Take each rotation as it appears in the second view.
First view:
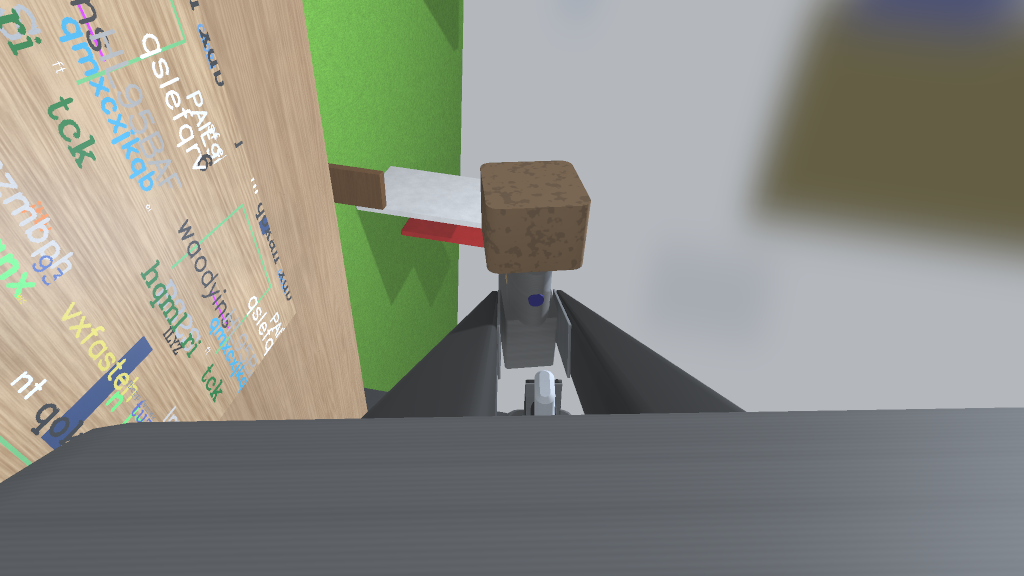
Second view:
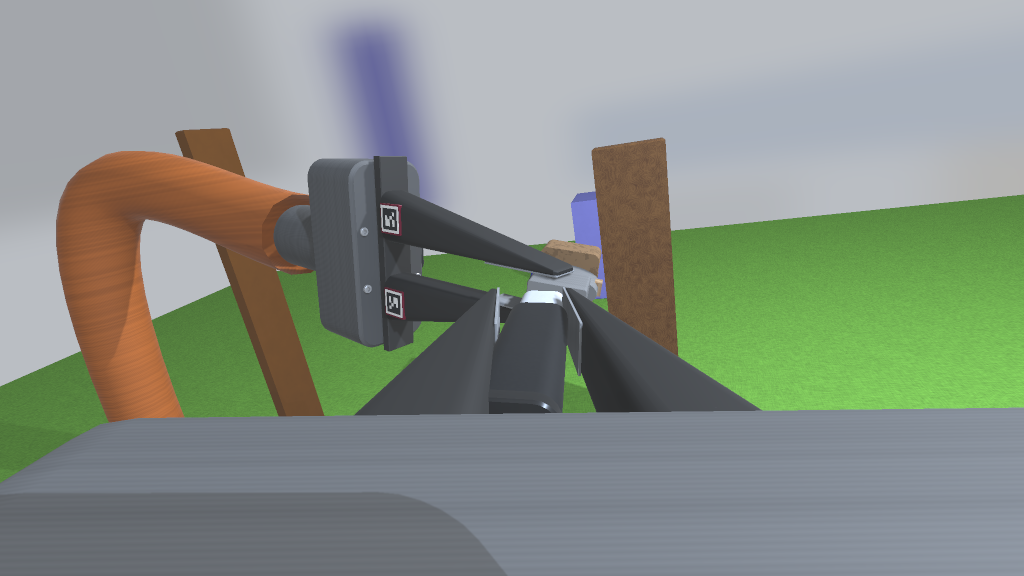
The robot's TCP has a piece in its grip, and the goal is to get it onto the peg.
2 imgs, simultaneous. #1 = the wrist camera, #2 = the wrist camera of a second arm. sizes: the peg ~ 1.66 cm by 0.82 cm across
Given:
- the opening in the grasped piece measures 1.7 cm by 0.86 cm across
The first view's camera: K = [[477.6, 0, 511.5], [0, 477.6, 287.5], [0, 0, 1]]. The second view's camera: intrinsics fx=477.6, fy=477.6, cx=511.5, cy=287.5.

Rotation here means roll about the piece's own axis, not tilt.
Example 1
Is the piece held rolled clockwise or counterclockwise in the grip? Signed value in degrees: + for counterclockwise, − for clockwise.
-5.5
